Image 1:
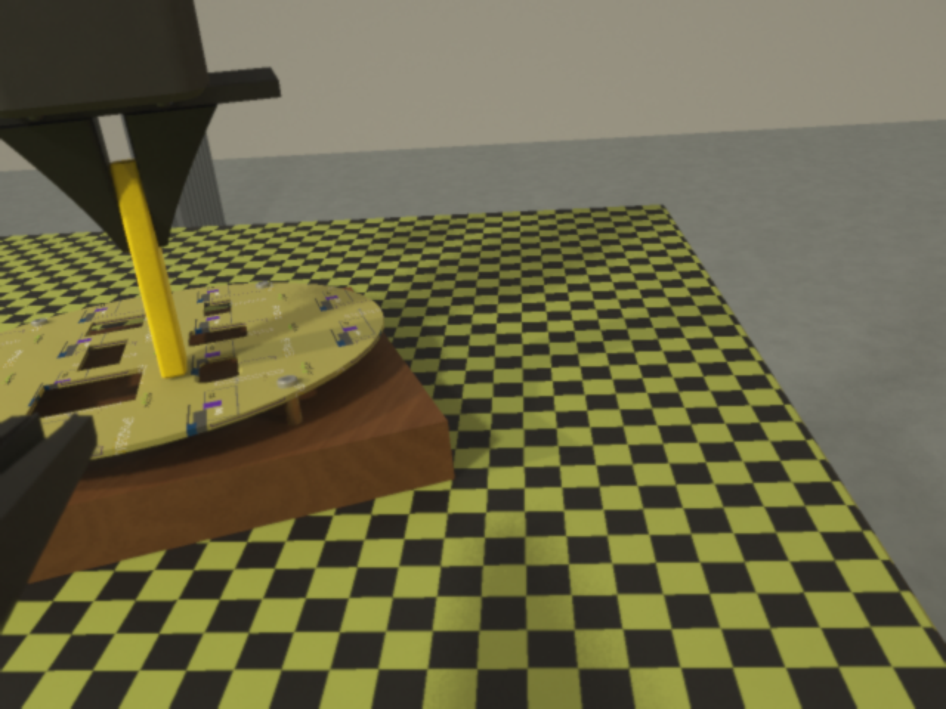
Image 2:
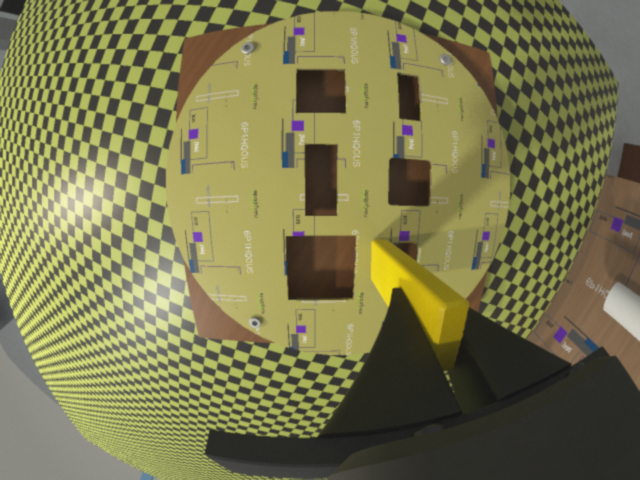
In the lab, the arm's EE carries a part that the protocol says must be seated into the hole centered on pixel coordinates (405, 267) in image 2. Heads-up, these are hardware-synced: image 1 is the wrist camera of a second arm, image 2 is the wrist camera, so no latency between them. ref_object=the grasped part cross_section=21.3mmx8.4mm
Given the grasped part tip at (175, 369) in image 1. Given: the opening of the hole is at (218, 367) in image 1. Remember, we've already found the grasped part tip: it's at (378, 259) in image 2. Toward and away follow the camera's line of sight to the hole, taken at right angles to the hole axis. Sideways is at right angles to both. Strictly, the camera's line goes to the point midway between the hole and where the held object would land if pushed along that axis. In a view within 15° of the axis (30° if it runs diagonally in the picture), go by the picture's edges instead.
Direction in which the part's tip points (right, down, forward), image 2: [-0.01, -0.19, 0.98]
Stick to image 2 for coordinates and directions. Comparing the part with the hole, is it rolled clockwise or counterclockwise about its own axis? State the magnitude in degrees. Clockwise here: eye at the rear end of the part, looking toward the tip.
Counterclockwise, 2°
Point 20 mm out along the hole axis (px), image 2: (419, 282)
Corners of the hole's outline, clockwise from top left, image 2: (394, 243), (419, 243), (413, 290), (390, 291)
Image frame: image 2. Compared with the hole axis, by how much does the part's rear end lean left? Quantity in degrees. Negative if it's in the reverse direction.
0
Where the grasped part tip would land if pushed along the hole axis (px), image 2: (378, 259)
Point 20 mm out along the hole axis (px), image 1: (206, 314)
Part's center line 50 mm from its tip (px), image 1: (142, 232)
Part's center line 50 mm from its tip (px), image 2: (415, 301)
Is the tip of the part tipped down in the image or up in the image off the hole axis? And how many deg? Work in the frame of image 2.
Down, 2°
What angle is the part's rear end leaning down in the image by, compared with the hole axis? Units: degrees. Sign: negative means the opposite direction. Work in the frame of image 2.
-2
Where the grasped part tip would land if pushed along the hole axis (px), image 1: (175, 371)
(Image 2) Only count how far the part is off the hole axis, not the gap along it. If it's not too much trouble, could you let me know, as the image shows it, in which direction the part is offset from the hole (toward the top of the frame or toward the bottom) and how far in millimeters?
Toward the top of the frame, 5 mm
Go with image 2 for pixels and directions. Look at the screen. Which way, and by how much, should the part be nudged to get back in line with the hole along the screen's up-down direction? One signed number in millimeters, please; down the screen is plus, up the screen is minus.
+5 mm
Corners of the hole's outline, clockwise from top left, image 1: (198, 359), (237, 352), (239, 375), (197, 383)
